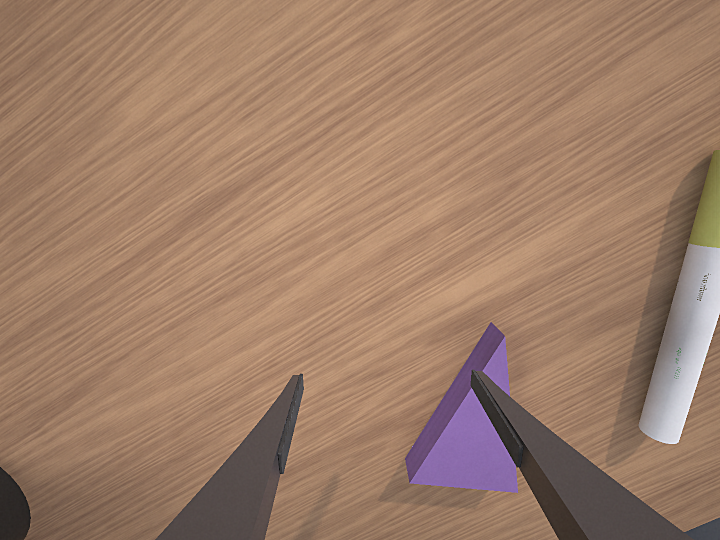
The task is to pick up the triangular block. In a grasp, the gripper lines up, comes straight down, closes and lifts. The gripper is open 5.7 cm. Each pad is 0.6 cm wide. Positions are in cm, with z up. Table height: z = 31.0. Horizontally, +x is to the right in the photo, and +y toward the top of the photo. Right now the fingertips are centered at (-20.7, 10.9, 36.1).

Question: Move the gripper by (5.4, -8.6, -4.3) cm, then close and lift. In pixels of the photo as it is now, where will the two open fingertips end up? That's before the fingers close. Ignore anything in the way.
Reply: (422, 471) and (527, 468)

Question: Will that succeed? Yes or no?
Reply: No
